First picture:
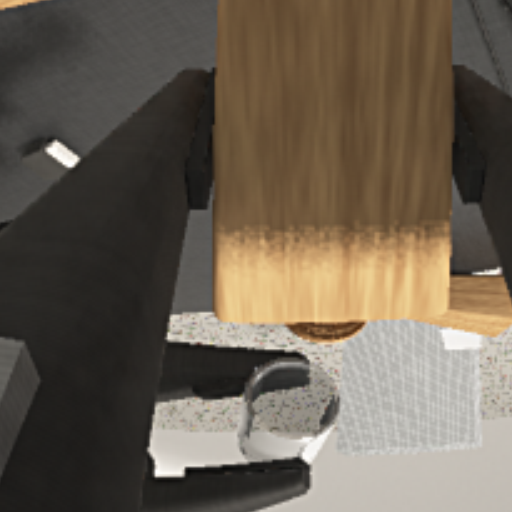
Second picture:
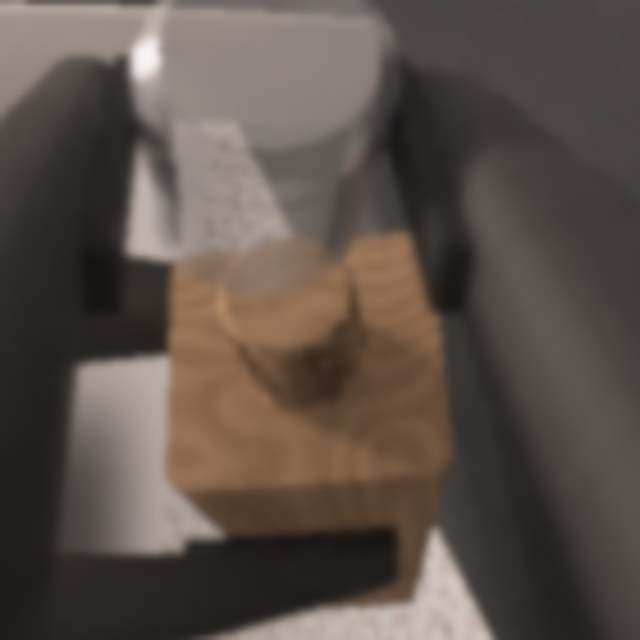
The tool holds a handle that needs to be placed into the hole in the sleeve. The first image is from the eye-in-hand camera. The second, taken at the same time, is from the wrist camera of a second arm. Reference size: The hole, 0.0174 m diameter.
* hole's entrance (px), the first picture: (293, 397)
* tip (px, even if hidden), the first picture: (325, 312)
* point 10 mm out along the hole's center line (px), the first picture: (301, 376)
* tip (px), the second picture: (285, 291)
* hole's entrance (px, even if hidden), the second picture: (255, 195)
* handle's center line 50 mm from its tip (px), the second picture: (331, 461)
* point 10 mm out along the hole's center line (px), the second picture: (251, 240)
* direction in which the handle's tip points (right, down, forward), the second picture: [-0.17, -0.68, -0.71]
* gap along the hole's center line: 27.2 mm
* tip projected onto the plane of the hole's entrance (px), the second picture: (304, 181)
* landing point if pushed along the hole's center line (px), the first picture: (300, 379)
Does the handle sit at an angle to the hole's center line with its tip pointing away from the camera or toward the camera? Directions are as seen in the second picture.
away
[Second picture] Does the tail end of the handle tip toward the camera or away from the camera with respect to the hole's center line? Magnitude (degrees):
toward, 8°
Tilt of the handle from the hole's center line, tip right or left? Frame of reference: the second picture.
left
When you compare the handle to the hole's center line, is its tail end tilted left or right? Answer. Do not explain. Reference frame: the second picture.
right
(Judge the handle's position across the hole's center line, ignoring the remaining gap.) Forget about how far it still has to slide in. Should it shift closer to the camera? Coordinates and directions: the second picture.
Yes
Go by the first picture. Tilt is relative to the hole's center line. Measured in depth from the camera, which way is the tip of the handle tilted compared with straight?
Toward the camera
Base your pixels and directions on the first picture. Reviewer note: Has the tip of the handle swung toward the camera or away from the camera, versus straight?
The tip has swung 8° toward the camera.
